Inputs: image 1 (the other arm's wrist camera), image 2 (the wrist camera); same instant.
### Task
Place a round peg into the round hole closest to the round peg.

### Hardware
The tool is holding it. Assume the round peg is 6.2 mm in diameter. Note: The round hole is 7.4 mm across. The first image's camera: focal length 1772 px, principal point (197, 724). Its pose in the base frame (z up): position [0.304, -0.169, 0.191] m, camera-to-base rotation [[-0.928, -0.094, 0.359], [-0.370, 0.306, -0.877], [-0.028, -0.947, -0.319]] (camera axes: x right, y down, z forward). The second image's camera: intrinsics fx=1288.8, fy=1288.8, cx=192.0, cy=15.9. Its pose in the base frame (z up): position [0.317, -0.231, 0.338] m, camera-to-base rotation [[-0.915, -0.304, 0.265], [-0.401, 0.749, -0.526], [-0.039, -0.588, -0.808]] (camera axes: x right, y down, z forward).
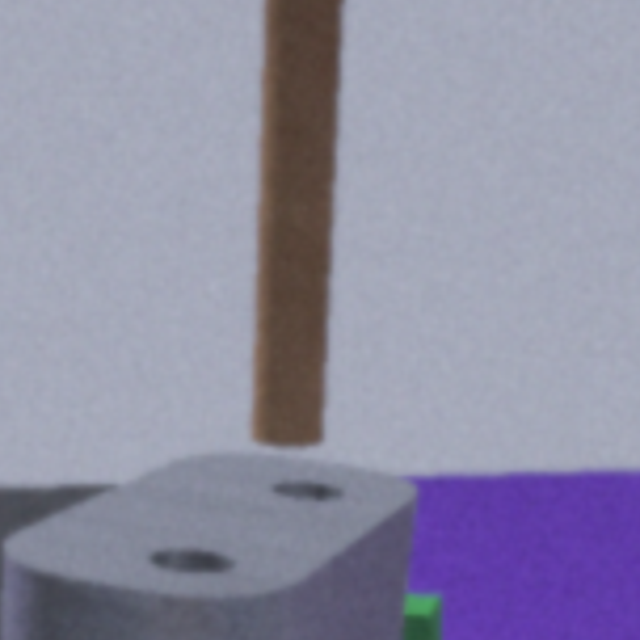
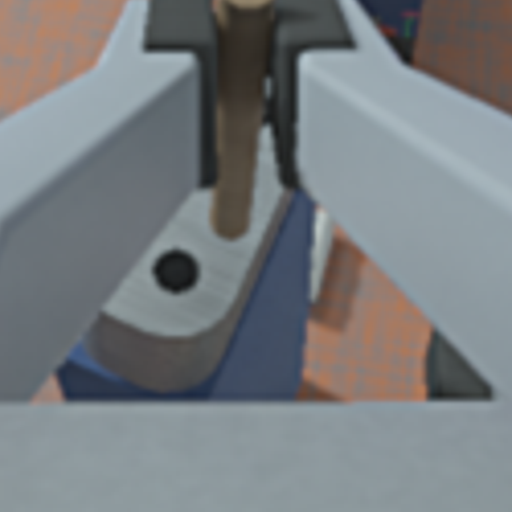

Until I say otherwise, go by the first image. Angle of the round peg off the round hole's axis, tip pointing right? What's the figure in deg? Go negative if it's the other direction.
3
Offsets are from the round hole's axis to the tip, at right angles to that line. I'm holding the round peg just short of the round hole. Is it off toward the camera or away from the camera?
It's off away from the camera.
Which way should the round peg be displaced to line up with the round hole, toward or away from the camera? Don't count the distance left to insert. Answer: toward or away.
toward
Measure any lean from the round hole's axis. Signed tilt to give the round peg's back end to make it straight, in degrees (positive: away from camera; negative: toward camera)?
+2°
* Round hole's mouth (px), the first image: (192, 561)
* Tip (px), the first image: (287, 439)
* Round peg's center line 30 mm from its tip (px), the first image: (301, 60)
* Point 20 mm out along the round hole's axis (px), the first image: (208, 320)
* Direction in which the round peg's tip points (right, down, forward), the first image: [-0.02, 0.92, 0.39]
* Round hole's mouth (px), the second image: (176, 271)
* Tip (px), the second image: (230, 221)
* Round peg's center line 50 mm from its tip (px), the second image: (242, 52)
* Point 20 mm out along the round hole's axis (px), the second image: (182, 214)
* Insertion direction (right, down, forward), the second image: [-0.05, 0.55, 0.83]
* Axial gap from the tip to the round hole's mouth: 10.0 mm
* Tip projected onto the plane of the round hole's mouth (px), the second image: (225, 248)
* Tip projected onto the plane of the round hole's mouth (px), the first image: (277, 554)
